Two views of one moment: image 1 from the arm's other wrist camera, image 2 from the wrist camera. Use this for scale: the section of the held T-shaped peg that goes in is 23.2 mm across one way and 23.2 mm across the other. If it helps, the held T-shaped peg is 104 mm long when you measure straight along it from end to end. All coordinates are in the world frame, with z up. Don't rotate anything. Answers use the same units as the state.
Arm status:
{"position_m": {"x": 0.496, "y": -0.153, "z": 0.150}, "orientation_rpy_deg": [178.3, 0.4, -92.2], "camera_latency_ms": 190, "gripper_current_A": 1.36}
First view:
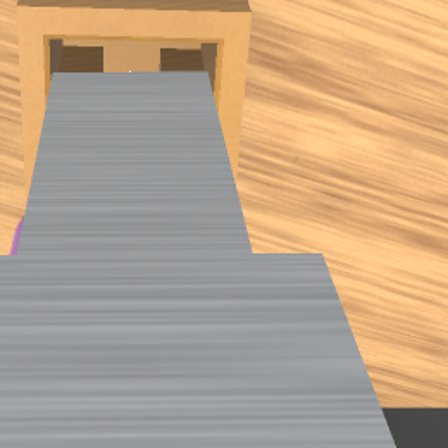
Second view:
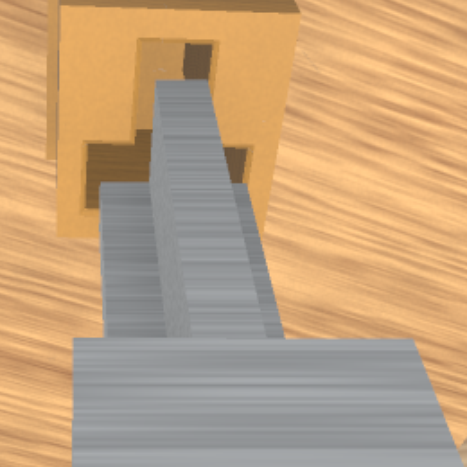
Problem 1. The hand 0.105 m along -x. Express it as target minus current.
{"x": -0.105, "y": 0.000, "z": 0.000}
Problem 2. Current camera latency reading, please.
190 ms
